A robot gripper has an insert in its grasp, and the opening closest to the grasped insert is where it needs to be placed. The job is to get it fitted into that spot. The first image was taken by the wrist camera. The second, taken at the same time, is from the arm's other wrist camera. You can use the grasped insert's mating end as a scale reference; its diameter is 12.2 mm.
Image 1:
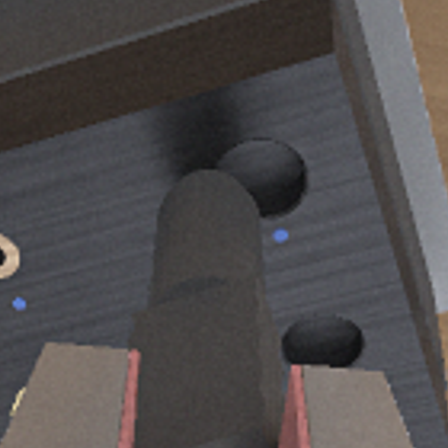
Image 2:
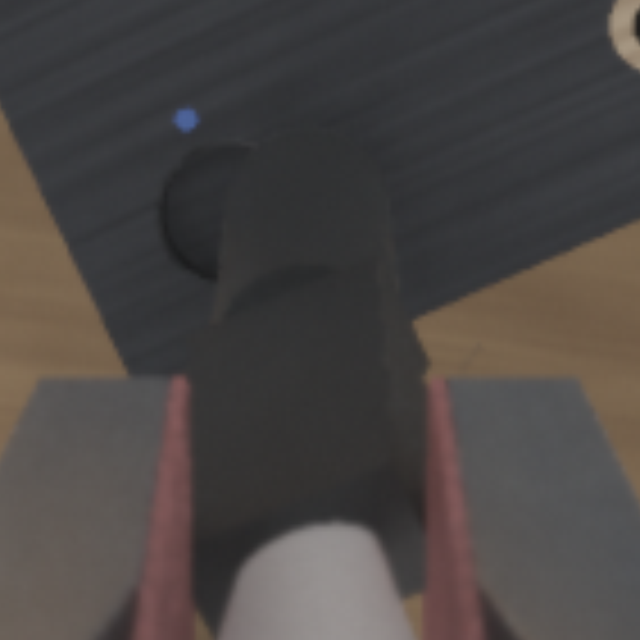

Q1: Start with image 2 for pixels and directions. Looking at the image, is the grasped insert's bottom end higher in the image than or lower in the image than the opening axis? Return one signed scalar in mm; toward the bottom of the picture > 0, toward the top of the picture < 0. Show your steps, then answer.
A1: Leading end at (307, 188), opening at (231, 215)
Gap along the axis ≈ 3.9 mm
Pushed straight in, it lands at (307, 184)
Its miss has a component of 30.7 px toward the top of the picture
Scale that way ≈ 10.77 px/mm
Offset = 30.7 / 10.77 = 2.9 mm
Answer: -2.9
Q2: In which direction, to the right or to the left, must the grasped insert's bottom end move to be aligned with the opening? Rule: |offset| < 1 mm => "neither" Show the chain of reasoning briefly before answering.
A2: Leading end at (307, 188), opening at (231, 215)
Gap along the axis ≈ 3.9 mm
Pushed straight in, it lands at (307, 184)
Its miss has a component of 76.8 px to the right
Scale that way ≈ 10.8 px/mm
Offset = 76.8 / 10.8 = 7.1 mm
Answer: Left
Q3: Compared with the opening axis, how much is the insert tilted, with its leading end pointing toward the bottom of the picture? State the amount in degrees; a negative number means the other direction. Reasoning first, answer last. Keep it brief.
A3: Leading end at (307, 188)
50 mm back along its center line: (307, 431)
If it were straight, that would be at (307, 254)
The difference has a component of 180.4 px toward the bottom of the picture
At about 15.03 px/mm, that's 180.4 / 15.03 = 12.0 mm
Its back end leans asin(12.0 / 50) = 14° that way, so its leading end points toward the top of the picture
Answer: -14
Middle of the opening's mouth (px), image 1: (260, 181)
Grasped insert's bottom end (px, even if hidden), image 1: (208, 209)
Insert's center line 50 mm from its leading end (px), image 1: (205, 387)
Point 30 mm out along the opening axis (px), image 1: (260, 319)
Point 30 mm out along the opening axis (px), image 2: (215, 254)
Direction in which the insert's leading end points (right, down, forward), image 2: [0.00, -0.50, 0.86]
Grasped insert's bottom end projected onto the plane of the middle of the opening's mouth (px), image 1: (209, 193)
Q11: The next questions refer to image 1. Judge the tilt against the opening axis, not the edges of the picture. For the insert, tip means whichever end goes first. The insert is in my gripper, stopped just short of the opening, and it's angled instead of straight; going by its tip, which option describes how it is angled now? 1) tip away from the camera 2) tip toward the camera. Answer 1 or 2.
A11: 1
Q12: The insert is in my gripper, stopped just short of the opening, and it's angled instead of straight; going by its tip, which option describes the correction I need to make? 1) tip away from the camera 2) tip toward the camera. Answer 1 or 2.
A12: 2
